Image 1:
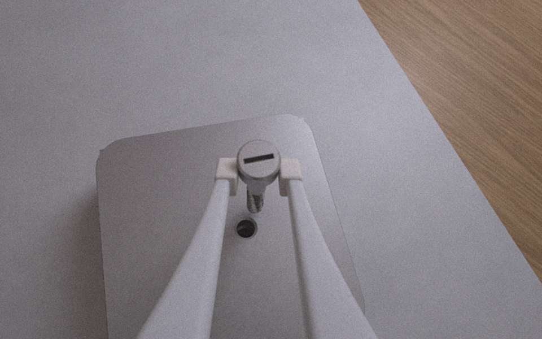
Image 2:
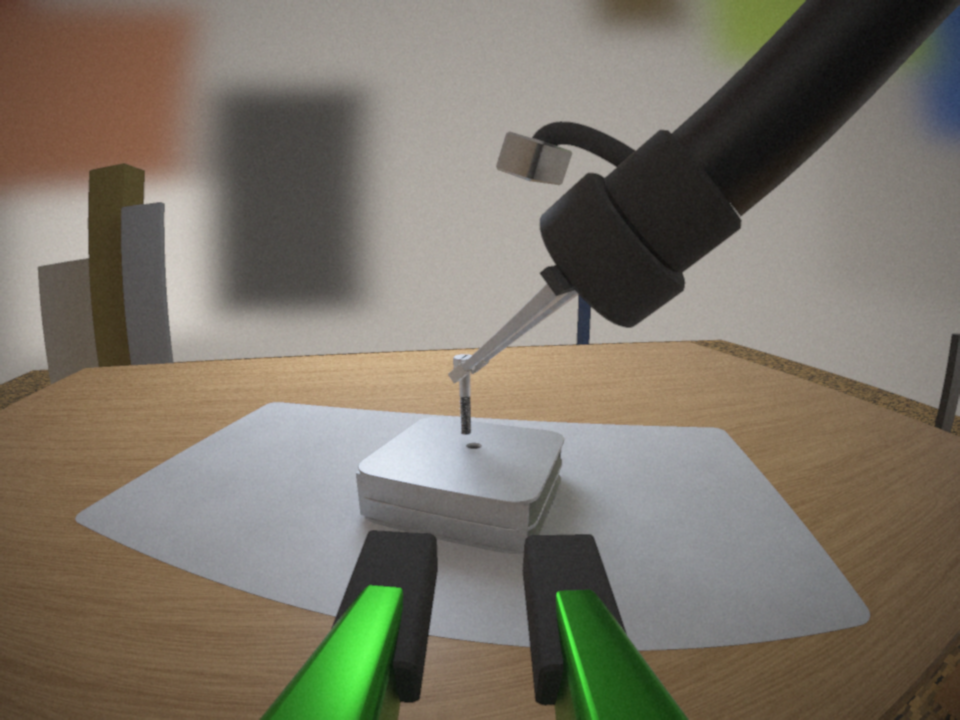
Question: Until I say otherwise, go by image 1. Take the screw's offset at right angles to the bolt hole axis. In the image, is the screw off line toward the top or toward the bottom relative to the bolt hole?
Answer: Toward the top
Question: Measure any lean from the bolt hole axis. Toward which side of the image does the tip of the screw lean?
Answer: Right
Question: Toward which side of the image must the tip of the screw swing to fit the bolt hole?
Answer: Left
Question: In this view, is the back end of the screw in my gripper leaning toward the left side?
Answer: Yes
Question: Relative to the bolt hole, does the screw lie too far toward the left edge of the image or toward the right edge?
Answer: It lies too far toward the right edge.
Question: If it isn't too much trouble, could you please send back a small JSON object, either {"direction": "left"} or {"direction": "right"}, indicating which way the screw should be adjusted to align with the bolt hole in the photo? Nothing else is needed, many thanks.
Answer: {"direction": "left"}
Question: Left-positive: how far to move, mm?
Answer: 3.8 mm
